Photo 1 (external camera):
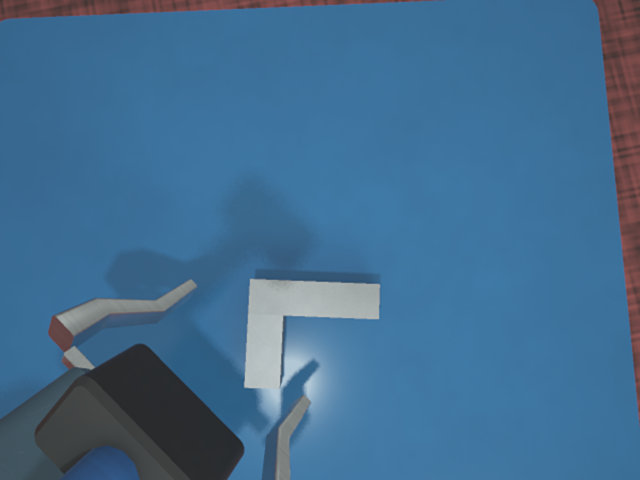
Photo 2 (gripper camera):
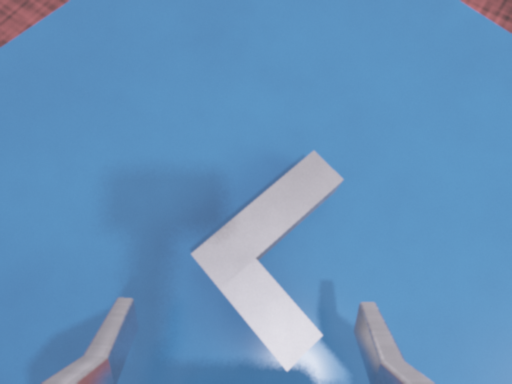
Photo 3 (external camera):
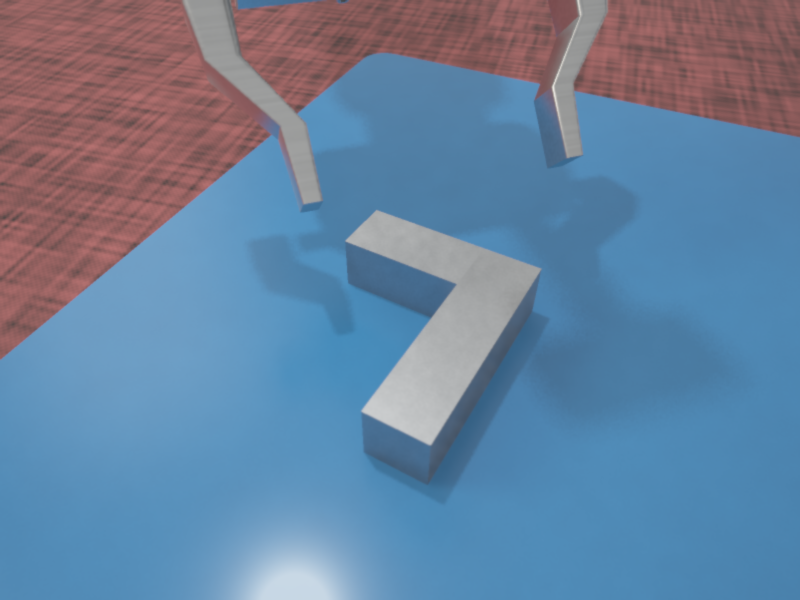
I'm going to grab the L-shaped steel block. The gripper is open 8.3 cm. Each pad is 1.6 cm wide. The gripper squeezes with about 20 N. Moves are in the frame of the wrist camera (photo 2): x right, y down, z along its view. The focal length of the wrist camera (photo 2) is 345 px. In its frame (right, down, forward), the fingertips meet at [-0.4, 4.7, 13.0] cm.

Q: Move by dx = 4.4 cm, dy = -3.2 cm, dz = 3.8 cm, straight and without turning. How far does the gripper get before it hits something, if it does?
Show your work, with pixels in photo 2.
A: Path of the gripper's tip: [246, 316] to [339, 223]
Height above the table: 4.3 cm to 1.7 cm
After 4.4 cm, a finger hits the L-shaped steel block at [218, 261].
Answer: About 4.4 cm

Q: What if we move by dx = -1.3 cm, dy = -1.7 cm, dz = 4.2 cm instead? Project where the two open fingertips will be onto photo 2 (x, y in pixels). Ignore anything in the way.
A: [138, 251] and [304, 254]

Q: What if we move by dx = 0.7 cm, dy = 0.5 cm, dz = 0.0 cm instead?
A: [154, 327] and [374, 331]

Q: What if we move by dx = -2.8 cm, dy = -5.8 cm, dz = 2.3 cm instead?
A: [91, 166] and [278, 169]

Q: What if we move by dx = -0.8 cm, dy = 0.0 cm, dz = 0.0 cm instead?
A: [115, 314] and [336, 318]

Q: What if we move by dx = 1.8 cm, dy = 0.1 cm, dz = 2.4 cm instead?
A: [194, 298] and [380, 301]
